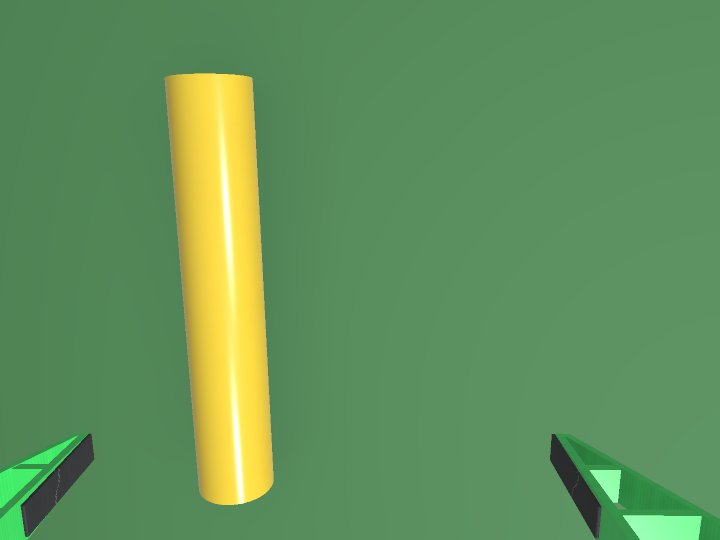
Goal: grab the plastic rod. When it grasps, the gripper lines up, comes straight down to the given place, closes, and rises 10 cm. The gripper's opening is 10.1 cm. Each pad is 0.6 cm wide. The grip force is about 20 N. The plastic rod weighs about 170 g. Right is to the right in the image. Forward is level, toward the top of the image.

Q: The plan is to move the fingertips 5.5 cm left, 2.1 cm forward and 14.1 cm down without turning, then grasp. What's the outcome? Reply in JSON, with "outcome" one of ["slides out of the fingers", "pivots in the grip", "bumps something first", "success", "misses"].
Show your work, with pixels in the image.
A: Open fingertips: (108, 242) and (333, 241)
Their height above the table: 1.4 cm
Way in: clear.
The fingers overlap it by 2.1 cm from their tips.
Width at the pads: 3.5 cm
Once gripped, the pads press on it head-on.
Weight: about 170 g
Center of mass: (224, 296), 2.4 cm horizontally from the middle of where it's gripped
The pads can hold that.
Answer: {"outcome": "success"}

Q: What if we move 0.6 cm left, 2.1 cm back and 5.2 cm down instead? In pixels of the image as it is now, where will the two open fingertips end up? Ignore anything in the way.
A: (156, 421) and (476, 421)

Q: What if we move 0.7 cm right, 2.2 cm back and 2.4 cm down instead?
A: (166, 476) and (543, 477)

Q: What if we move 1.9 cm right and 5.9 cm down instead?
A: (235, 352) and (553, 352)

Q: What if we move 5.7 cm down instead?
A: (174, 354) and (494, 354)

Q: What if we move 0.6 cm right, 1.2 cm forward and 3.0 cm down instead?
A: (161, 347) and (541, 347)

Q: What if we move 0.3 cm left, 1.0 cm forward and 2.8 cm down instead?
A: (125, 357) and (508, 357)

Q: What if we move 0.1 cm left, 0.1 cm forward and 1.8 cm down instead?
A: (120, 406) and (524, 406)

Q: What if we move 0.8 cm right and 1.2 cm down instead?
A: (150, 421) and (570, 421)
